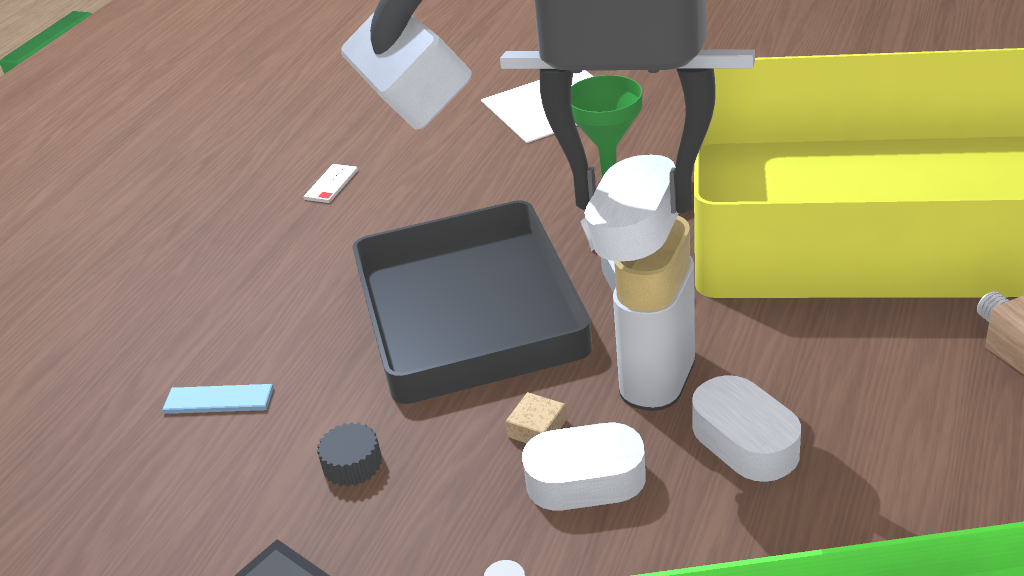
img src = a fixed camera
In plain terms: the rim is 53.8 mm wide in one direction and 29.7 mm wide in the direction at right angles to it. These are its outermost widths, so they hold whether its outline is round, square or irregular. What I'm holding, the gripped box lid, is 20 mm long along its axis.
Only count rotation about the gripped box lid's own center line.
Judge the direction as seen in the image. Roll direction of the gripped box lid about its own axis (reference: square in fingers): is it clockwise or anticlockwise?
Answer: clockwise
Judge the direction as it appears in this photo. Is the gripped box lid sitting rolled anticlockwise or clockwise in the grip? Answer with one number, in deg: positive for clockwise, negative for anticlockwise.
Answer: 7
